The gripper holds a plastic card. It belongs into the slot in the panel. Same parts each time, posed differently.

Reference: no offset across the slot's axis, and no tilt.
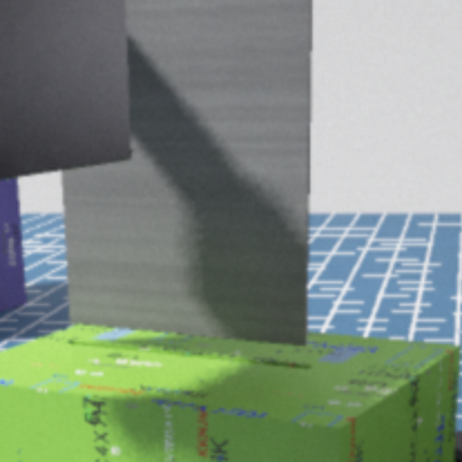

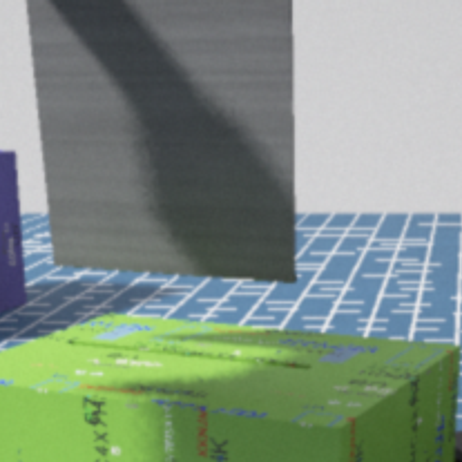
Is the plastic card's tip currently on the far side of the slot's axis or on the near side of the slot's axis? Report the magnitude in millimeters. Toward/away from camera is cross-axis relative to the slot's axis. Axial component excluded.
Far side, 1 mm
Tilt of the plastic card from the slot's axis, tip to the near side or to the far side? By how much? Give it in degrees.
Far side, 5°
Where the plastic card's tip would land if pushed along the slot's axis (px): (171, 352)

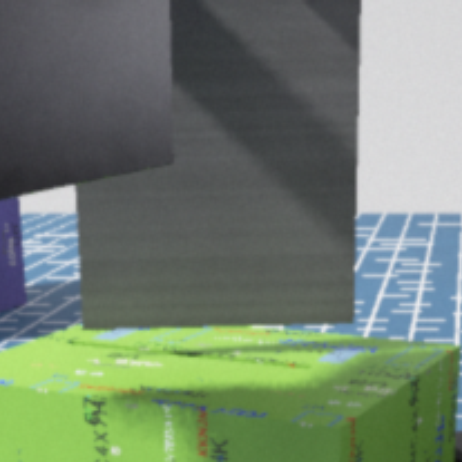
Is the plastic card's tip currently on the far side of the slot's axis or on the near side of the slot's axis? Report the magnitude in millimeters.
Near side, 1 mm
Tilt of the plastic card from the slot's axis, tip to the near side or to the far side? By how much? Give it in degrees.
Near side, 3°
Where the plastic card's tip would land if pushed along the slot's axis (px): (218, 354)

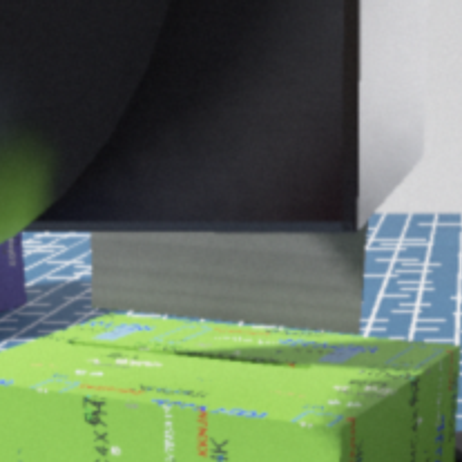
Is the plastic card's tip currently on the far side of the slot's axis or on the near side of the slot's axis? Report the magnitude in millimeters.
Near side, 10 mm
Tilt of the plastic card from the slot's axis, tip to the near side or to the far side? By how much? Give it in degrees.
Far side, 1°
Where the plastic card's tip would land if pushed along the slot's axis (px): (221, 364)

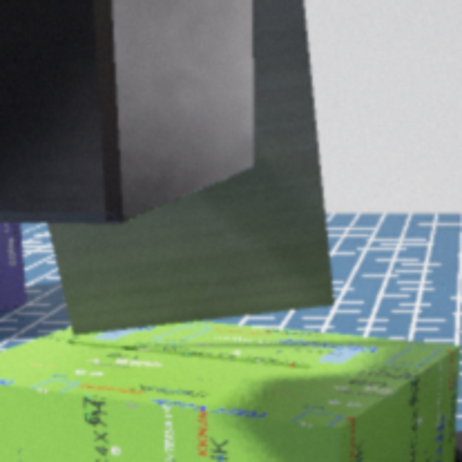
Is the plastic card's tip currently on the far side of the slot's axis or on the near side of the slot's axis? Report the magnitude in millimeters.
Far side, 4 mm
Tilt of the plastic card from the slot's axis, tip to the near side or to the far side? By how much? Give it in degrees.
Far side, 11°
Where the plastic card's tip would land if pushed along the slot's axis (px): (202, 348)
